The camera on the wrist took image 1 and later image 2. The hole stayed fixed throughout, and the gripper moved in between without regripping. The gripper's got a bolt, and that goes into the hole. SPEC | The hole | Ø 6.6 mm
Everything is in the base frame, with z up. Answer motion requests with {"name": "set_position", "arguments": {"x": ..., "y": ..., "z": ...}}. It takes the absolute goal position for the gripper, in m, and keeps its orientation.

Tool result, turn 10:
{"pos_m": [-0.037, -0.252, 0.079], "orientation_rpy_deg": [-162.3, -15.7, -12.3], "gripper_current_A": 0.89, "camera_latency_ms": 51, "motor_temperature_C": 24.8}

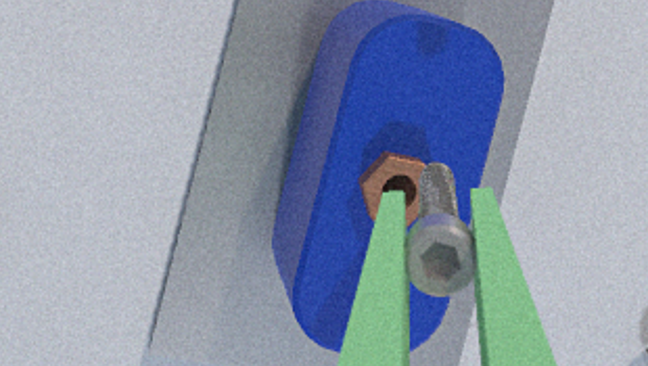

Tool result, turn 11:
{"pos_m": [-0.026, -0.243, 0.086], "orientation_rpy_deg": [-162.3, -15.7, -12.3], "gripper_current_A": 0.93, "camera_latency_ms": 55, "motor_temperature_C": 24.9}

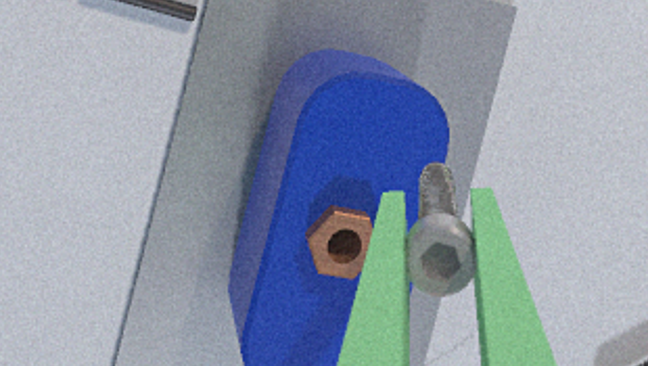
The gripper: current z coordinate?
0.086 m

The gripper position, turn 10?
[-0.037, -0.252, 0.079]

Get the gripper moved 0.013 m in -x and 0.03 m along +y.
{"name": "set_position", "arguments": {"x": -0.039, "y": -0.213, "z": 0.086}}
